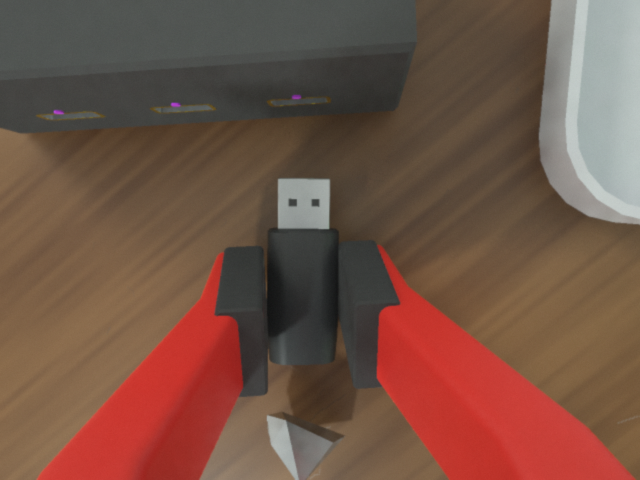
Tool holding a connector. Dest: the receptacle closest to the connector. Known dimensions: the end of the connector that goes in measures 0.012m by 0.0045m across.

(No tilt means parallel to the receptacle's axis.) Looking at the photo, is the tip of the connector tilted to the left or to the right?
To the right.
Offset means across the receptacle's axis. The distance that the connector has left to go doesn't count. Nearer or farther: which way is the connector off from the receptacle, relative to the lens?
Farther
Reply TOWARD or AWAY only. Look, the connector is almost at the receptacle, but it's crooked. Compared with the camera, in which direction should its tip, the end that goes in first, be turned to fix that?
AWAY
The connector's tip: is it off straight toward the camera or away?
Toward, by 5°.
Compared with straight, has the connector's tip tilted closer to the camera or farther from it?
Closer to the camera.
